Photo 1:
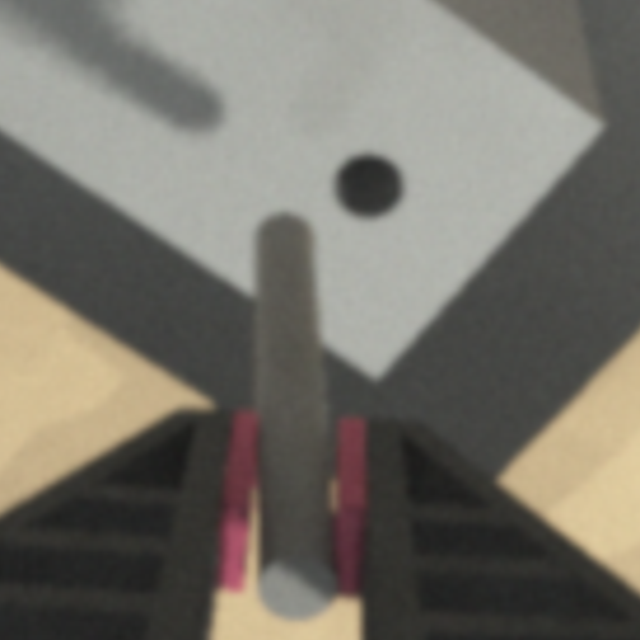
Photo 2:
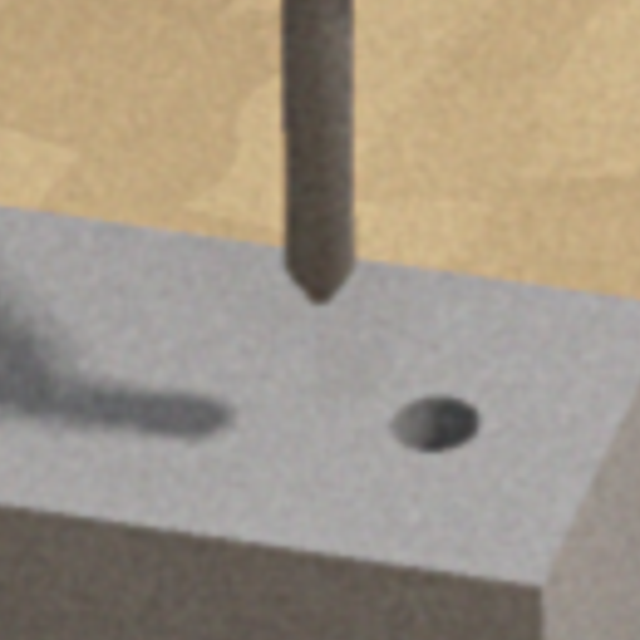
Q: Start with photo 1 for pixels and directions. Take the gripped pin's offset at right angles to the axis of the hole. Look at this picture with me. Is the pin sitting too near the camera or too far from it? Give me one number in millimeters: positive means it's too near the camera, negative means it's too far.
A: +2.2 mm
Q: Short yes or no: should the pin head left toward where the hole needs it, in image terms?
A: No
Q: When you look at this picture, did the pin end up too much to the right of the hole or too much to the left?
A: left
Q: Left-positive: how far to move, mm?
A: -7.2 mm
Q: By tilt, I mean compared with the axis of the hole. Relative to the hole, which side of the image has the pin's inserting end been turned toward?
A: Left
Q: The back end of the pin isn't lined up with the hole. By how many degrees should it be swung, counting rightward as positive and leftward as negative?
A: -3°
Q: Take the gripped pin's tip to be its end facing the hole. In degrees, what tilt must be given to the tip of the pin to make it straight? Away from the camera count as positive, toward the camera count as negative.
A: -2°
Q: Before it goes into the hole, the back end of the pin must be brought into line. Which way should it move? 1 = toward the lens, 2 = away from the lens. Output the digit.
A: 2
